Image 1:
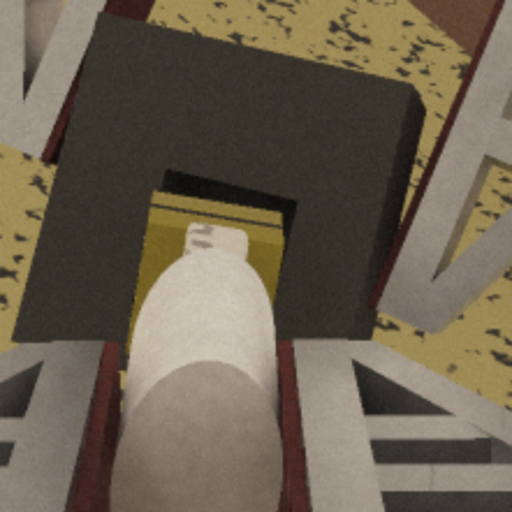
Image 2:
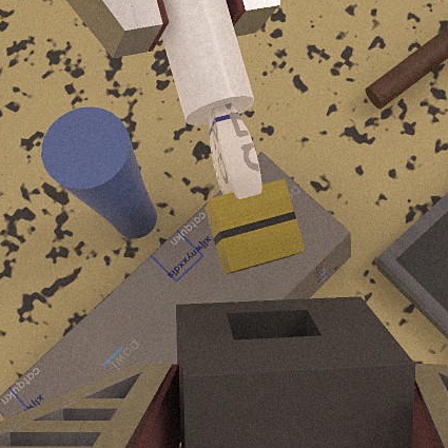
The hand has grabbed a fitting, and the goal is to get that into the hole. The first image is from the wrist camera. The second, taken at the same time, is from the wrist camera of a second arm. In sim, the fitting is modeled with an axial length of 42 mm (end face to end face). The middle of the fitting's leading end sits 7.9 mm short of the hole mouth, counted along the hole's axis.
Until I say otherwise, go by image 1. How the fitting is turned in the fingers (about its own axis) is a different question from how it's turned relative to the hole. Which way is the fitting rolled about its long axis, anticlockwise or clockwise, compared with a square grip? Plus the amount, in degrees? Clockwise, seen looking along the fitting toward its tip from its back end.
Clockwise, 10.3 degrees

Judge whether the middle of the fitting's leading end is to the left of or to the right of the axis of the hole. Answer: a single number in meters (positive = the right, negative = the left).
0.0007

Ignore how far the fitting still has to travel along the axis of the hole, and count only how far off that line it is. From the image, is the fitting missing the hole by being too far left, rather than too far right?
No

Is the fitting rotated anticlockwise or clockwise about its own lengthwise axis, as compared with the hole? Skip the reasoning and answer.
Anticlockwise

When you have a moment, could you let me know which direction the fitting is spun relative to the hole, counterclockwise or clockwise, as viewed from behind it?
Counterclockwise

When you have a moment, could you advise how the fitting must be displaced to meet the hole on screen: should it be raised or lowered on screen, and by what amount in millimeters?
Raised, 1.2 mm

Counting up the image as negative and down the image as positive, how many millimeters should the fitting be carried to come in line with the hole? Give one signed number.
-1.2 mm

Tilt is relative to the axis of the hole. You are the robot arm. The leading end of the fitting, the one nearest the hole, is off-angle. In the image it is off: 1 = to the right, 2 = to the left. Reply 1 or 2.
2

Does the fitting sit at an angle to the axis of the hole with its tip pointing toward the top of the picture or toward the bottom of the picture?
Up

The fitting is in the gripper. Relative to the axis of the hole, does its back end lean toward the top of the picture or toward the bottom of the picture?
Down
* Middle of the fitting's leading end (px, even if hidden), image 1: (206, 261)
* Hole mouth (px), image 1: (214, 252)
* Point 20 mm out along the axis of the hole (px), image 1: (164, 233)
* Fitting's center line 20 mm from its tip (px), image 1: (202, 348)
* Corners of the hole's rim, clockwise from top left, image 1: (166, 168), (298, 200), (264, 337), (131, 303)
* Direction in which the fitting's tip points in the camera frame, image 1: [0.00, -0.16, 0.99]
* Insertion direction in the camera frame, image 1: [0.17, 0.18, 0.97]
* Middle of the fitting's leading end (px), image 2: (263, 263)
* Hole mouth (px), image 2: (272, 324)
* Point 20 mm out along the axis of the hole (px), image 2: (272, 171)
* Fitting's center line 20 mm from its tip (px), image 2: (221, 115)
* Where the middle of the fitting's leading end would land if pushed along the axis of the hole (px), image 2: (263, 322)
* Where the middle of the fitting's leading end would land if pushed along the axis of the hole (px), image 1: (223, 267)

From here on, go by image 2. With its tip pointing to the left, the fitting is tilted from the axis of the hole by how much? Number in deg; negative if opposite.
-15.7

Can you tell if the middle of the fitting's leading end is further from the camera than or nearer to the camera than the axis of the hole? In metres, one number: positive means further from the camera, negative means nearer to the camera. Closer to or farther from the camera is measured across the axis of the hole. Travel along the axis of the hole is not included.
0.0009
